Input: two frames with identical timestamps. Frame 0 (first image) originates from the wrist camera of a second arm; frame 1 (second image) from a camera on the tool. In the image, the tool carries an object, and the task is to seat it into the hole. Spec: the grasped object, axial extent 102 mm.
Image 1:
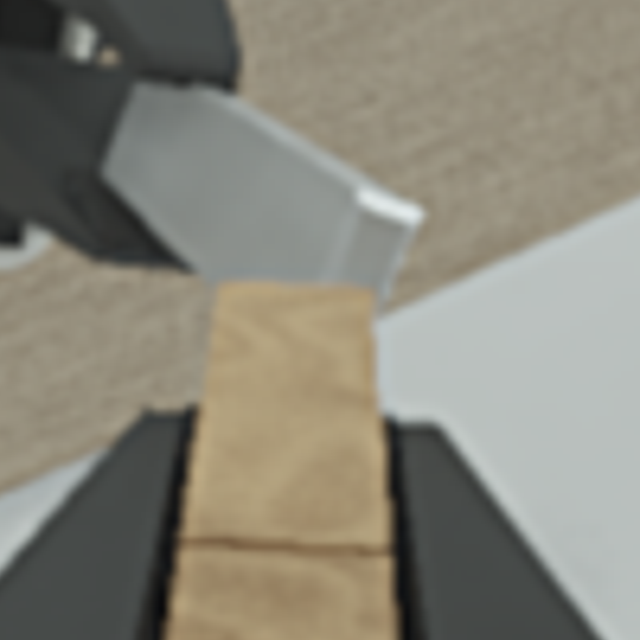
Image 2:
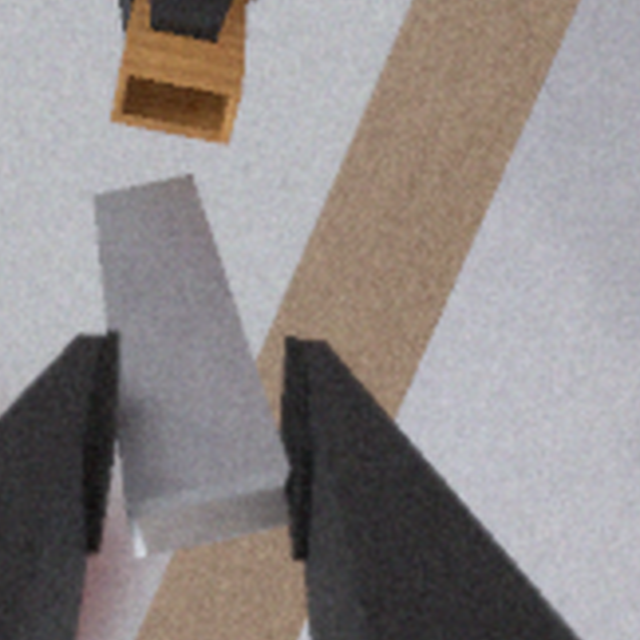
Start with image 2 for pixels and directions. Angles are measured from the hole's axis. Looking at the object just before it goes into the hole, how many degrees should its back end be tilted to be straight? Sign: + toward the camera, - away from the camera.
-17°
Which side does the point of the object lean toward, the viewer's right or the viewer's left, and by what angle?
The viewer's left, 8°
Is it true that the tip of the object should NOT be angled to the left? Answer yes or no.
yes
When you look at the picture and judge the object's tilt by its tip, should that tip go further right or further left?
The tip should go further right.
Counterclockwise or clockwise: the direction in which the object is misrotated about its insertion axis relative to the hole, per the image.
counterclockwise
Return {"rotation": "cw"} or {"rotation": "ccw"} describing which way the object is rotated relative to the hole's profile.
{"rotation": "ccw"}
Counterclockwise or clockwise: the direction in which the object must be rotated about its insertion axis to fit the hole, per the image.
clockwise
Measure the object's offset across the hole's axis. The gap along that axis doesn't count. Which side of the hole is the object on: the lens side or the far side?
the far side
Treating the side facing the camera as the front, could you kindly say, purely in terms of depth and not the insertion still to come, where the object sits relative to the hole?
Behind it
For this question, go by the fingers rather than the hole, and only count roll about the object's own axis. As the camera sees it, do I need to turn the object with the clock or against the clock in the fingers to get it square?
with
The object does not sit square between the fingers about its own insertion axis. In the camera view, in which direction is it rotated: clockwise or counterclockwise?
Counterclockwise
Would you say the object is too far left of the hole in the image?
Yes
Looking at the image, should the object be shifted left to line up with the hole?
No
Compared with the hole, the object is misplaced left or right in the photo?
Left
